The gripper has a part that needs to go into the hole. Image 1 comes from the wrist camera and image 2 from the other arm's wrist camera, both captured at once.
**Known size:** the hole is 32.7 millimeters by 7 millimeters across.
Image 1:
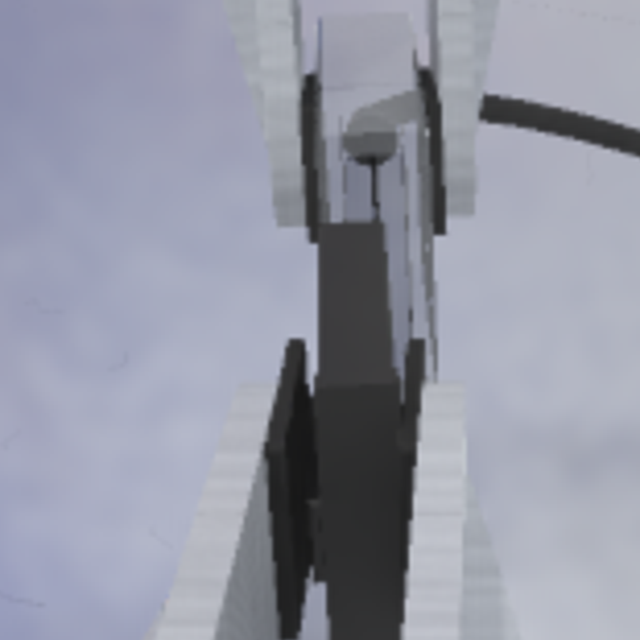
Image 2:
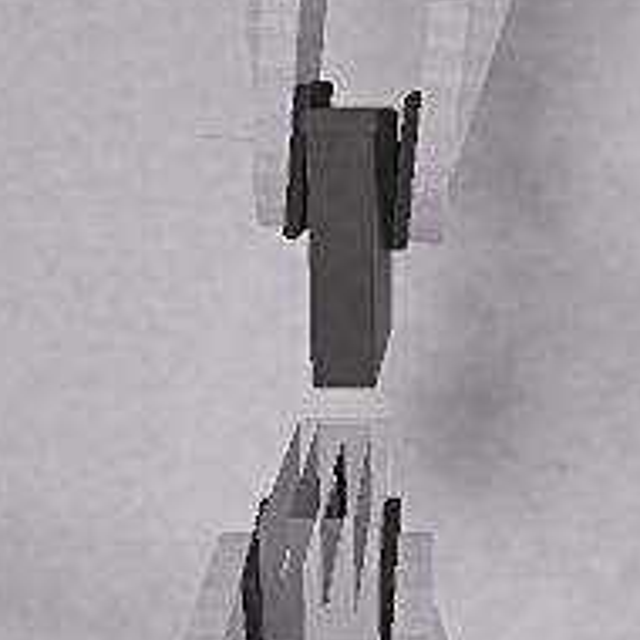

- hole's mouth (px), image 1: [380, 282]
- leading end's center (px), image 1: [357, 352]
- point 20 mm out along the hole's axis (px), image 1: [386, 386]
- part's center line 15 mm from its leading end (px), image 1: [360, 444]
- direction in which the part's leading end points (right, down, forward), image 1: [-0.11, -0.43, 0.89]
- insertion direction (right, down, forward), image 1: [-0.11, -0.41, 0.91]
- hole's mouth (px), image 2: [333, 466]
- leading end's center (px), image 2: [356, 354]
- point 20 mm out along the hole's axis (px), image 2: [330, 300]
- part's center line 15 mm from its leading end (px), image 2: [355, 225]
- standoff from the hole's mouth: 1.36 cm
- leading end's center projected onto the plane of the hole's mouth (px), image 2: [358, 466]
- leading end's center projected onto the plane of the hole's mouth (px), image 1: [355, 284]

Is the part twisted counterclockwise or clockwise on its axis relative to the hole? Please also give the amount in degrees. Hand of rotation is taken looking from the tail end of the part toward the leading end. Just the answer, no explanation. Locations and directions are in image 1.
clockwise, 0.9°

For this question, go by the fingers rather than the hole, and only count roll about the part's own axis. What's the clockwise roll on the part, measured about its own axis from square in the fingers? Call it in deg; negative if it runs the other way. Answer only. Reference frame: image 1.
+0.1

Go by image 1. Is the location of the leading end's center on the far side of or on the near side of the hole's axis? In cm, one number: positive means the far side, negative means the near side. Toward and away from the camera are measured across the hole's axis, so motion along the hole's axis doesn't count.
0.00

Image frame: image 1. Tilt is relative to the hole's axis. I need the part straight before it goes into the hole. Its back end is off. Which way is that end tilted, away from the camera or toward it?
Away from the camera.

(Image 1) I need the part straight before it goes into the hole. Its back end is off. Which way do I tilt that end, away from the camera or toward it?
Toward the camera.

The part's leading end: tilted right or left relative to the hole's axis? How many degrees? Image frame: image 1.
right, 0.1°

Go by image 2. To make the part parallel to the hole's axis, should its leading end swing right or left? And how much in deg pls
right, 0.2°
